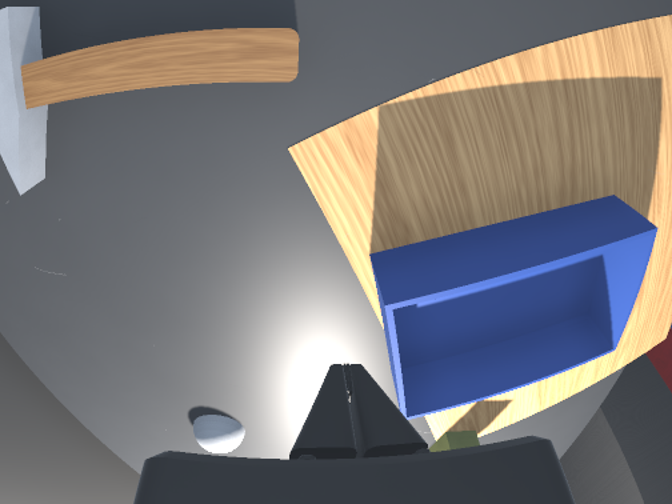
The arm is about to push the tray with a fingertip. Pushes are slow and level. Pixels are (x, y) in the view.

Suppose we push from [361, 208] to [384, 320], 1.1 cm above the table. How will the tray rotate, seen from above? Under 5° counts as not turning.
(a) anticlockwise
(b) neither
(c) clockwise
a
